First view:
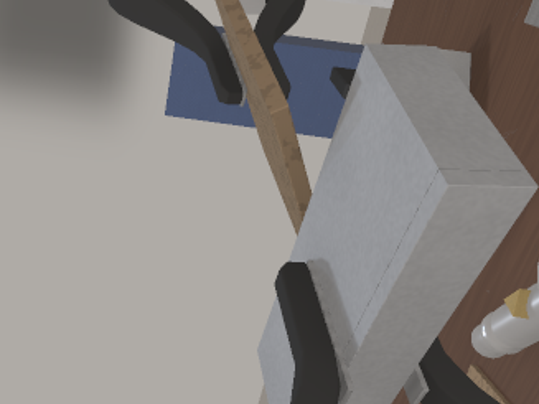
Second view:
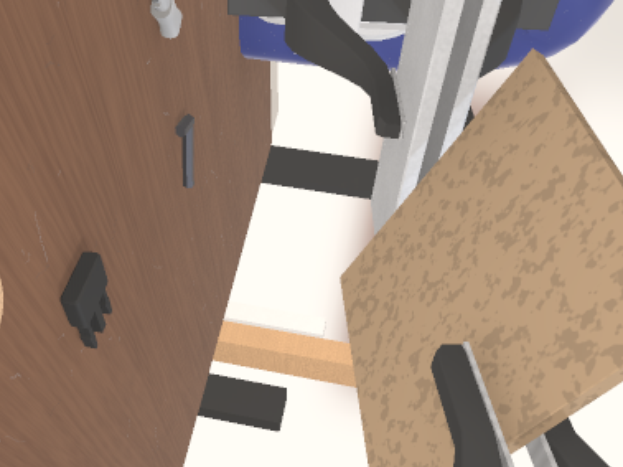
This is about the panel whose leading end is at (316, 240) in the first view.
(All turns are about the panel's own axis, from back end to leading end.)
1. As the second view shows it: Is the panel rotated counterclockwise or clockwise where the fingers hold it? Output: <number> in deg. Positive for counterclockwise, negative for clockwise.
-27
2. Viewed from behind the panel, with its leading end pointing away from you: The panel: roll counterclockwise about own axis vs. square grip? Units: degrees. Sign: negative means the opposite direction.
-27
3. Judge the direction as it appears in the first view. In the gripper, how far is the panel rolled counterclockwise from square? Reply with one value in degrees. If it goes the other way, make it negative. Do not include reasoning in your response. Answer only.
+27
